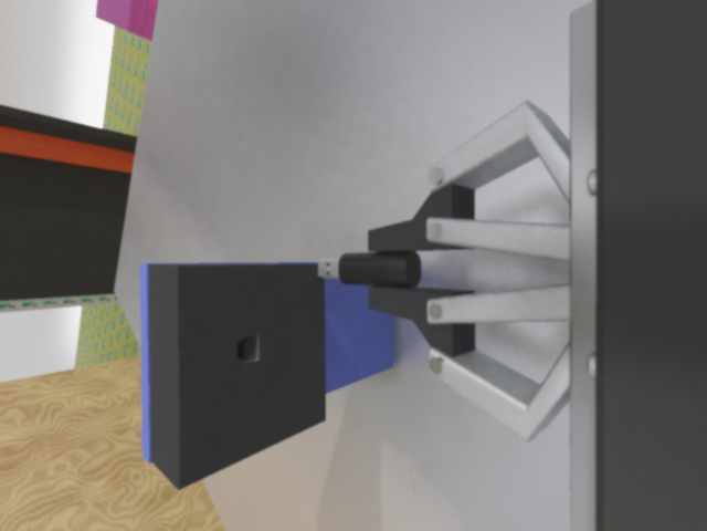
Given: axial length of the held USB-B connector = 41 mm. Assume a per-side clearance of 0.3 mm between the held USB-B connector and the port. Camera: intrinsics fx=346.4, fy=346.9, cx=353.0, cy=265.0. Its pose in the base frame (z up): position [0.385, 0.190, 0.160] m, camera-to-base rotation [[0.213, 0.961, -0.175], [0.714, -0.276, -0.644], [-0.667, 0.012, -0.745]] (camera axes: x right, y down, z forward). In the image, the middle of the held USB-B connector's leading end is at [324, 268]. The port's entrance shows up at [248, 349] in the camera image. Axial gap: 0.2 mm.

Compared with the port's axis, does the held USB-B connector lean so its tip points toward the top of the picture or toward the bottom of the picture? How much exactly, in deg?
0°
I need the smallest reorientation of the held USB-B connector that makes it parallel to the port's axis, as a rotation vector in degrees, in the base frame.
[1, 0, 0]
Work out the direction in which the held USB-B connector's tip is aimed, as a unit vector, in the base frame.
[-0.28, -0.96, 0.03]
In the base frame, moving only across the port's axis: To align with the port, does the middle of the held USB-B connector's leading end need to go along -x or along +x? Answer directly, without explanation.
+x
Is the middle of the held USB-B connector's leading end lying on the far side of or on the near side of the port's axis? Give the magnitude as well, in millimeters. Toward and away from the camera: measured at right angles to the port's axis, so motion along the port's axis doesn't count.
28.7 mm to the far side
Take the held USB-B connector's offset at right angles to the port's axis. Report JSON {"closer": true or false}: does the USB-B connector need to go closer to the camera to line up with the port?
{"closer": true}
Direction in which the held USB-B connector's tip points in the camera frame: [-0.76, 0.00, 0.65]
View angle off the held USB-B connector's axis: 45°
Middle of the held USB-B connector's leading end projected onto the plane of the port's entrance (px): [324, 268]
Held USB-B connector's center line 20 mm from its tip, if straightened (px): [362, 269]
